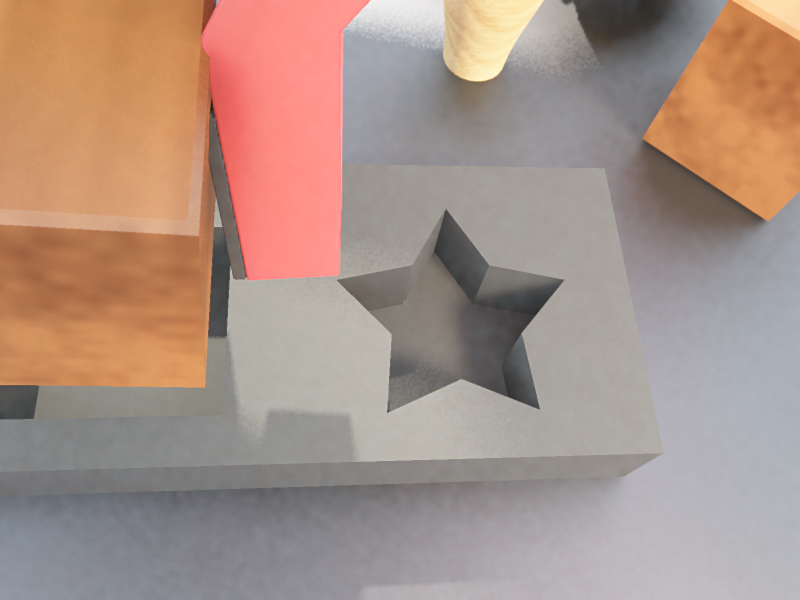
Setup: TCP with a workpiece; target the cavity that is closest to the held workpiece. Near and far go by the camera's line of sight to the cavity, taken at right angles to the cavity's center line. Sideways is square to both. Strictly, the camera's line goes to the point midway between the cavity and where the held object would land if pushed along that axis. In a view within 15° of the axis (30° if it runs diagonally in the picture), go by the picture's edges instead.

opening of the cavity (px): (121, 316)
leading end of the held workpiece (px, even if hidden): (88, 274)
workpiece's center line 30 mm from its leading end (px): (26, 87)
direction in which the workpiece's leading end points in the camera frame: [-0.22, 0.43, 0.88]
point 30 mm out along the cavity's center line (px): (42, 181)
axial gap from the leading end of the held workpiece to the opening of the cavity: 15 mm
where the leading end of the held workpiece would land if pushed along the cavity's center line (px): (121, 329)
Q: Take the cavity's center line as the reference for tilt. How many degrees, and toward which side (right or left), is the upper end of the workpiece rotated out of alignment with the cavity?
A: 6° to the right
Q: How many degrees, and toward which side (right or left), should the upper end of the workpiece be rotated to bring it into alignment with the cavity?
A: 6° to the left
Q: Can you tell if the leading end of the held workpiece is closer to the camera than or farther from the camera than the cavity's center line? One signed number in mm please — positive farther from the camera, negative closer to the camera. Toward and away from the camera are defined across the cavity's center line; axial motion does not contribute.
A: -2
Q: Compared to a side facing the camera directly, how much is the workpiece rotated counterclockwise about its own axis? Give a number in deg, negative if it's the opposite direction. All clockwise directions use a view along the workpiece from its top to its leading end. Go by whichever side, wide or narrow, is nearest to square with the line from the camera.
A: -22
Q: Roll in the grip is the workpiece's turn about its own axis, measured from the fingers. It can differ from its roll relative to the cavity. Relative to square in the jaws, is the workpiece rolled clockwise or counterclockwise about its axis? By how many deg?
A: 0°
